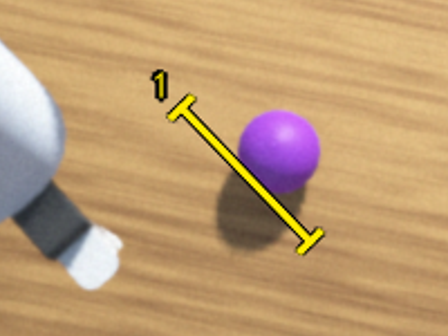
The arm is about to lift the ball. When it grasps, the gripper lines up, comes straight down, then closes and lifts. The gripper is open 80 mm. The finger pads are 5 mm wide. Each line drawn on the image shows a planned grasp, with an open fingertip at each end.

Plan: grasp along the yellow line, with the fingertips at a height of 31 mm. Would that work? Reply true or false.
false
